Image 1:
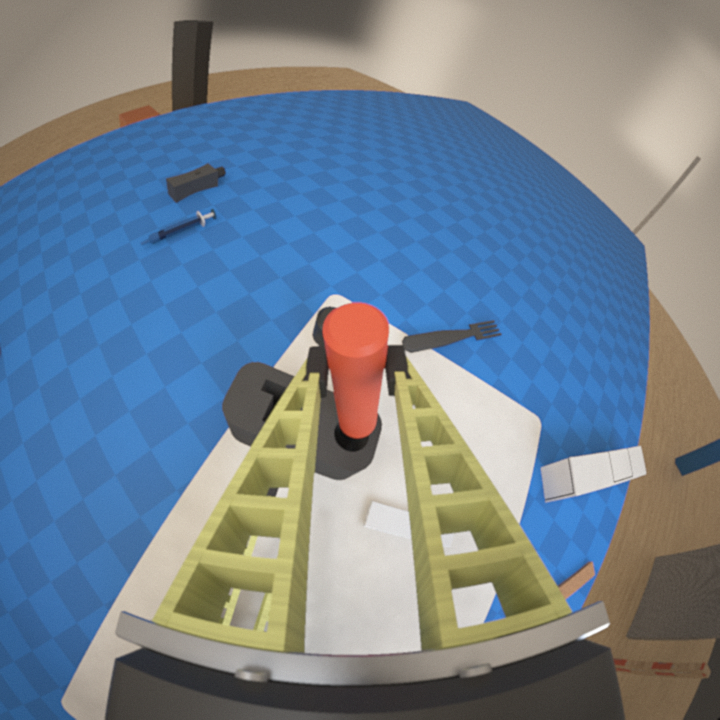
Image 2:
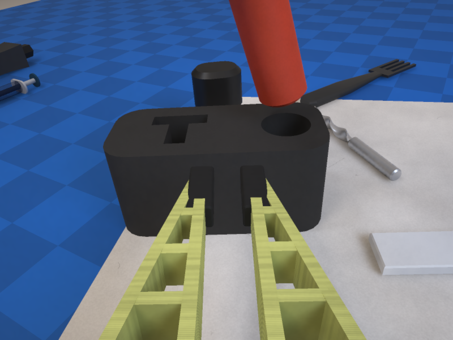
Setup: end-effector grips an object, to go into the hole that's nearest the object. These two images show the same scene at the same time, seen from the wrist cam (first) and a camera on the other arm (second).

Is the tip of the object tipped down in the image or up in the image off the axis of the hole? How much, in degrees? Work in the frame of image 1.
0°
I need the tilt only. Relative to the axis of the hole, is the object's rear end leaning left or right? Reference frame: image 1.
Left
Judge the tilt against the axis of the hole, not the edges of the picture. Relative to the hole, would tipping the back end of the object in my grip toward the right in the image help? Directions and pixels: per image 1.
Yes
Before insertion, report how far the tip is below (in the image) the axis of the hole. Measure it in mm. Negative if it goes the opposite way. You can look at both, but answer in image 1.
-5.0
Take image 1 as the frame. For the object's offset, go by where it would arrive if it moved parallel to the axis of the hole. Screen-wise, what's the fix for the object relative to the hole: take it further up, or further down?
Take it further down on the screen.
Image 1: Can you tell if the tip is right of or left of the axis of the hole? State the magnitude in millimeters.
Right, 0.8 mm
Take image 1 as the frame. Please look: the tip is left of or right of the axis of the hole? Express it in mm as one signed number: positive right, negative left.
+0.8
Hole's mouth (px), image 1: (351, 434)
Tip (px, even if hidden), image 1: (357, 421)
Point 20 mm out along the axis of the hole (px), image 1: (360, 424)
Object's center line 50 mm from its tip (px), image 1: (357, 384)
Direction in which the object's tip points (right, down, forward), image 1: [0.01, 0.51, 0.86]
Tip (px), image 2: (283, 96)
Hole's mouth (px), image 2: (285, 124)
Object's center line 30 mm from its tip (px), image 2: (265, 27)
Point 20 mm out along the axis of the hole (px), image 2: (287, 79)
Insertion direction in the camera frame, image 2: [0.06, 0.82, 0.57]
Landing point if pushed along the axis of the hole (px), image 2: (282, 118)
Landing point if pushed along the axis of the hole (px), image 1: (353, 426)
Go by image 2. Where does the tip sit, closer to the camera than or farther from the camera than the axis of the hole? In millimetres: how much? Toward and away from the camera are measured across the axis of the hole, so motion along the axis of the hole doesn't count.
Farther, 4.9 mm
